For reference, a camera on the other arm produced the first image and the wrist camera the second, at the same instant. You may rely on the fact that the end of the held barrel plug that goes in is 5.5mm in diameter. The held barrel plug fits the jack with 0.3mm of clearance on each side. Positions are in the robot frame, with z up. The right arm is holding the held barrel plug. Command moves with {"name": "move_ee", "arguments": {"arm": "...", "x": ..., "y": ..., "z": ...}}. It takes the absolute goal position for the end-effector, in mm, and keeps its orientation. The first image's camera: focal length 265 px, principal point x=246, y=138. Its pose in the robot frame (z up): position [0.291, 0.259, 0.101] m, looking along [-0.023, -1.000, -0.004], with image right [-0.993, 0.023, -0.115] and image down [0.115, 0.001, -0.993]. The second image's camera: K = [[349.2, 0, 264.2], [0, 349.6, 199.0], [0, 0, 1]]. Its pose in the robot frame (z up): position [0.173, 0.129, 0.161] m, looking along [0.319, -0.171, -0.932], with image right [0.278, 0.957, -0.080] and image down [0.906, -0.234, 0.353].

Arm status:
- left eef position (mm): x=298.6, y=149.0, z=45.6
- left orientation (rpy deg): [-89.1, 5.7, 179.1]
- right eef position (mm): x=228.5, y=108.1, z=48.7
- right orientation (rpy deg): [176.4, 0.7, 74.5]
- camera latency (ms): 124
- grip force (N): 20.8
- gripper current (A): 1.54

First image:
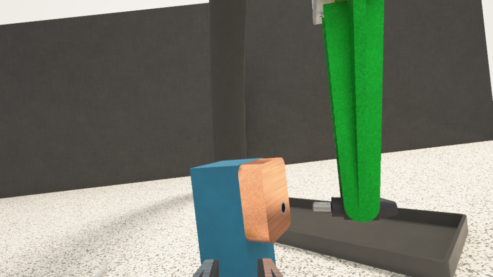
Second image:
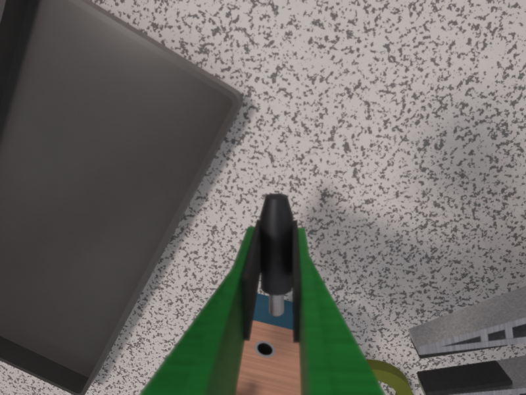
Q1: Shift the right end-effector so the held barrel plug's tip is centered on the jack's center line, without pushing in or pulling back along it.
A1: {"name": "move_ee", "arguments": {"arm": "right", "x": 228.5, "y": 108.1, "z": 47.4}}
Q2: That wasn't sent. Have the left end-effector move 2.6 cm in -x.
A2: {"name": "move_ee", "arguments": {"arm": "left", "x": 272.6, "y": 149.0, "z": 45.6}}
